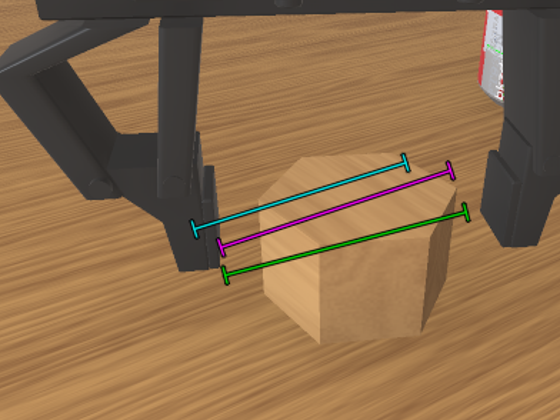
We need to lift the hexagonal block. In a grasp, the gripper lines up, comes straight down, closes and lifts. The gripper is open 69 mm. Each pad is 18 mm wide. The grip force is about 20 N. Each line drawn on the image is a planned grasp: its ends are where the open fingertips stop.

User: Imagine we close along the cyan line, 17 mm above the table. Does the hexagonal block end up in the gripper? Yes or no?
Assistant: No
